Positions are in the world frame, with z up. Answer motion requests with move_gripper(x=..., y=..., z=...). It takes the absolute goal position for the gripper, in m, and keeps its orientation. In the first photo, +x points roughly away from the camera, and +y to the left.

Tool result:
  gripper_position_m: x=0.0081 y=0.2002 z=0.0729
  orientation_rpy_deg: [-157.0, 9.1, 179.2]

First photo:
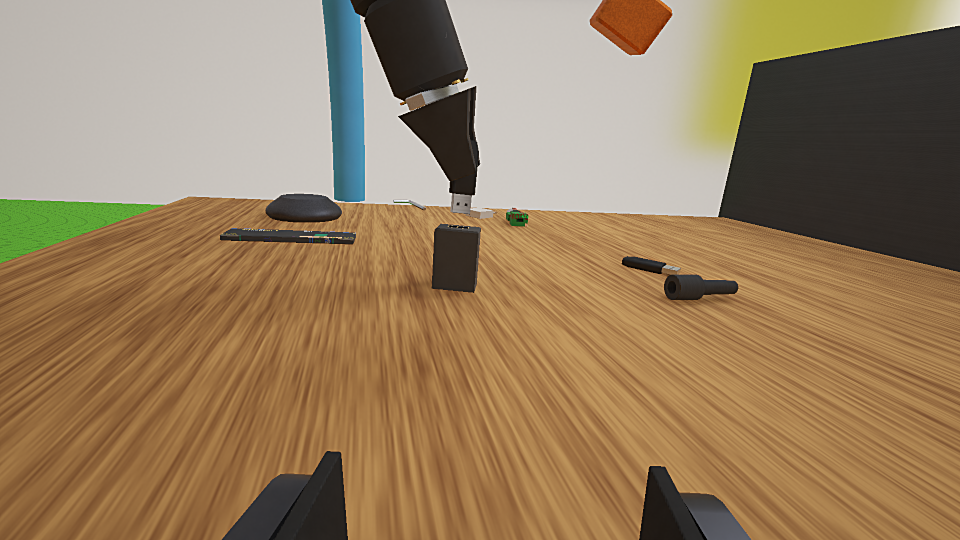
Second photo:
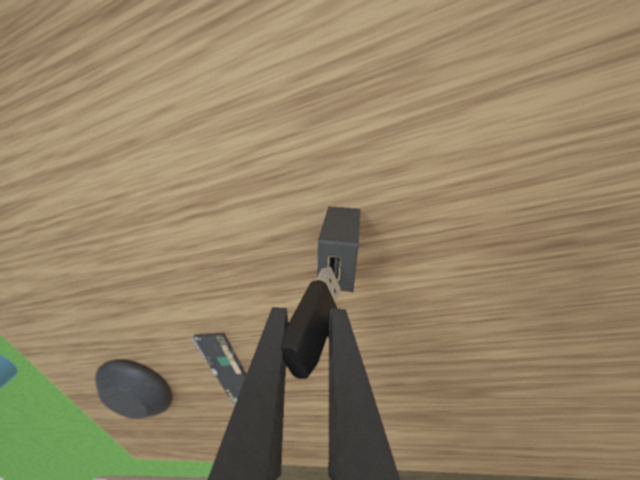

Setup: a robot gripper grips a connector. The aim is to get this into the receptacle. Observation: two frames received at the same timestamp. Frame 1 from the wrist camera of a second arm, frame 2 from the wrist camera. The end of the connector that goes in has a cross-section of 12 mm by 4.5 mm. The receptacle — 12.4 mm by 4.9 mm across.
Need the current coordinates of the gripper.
x=0.0081 y=0.2002 z=0.0729
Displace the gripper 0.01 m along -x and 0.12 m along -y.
move_gripper(x=-0.0019, y=0.0802, z=0.0729)
